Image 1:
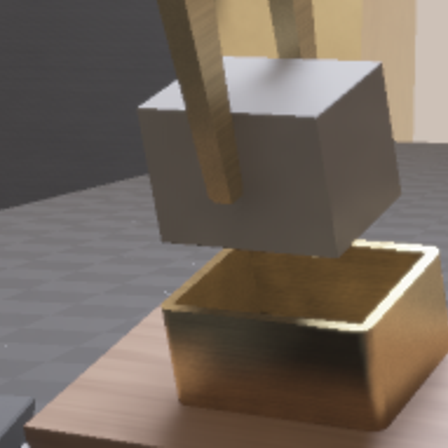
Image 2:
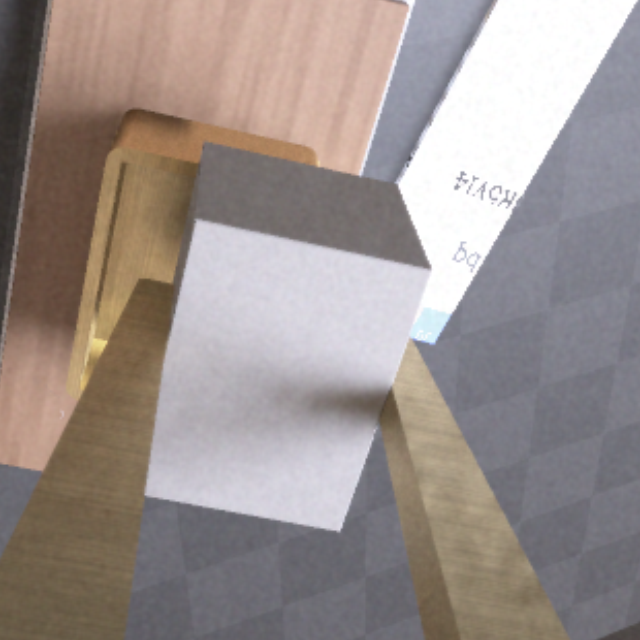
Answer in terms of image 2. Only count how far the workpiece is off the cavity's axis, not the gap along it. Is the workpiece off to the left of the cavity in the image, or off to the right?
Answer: It's off to the right.
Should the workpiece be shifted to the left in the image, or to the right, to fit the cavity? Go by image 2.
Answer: It should be shifted to the left.
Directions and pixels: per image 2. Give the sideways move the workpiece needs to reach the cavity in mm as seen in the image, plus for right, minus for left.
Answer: -12.7 mm
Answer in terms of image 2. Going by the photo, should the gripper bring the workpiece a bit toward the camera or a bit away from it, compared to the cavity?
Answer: A bit away from the camera, 7.0 mm.
